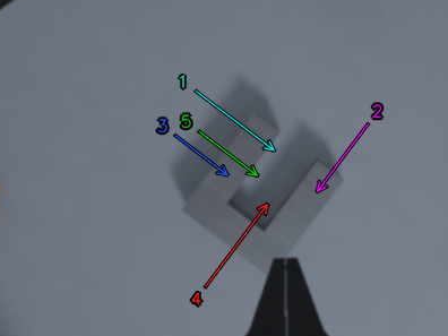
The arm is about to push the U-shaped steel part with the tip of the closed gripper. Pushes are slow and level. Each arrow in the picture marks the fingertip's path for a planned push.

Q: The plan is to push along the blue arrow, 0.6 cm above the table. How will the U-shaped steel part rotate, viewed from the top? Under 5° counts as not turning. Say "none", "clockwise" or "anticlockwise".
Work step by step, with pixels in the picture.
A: The push goes from (175, 135) to (227, 174).
In the picture, it goes mostly right.
The center of mass is at (258, 198).
The push's line passes through the center of mass.
Pushing right, through the center of mass, slides it with almost no turn.
Answer: none
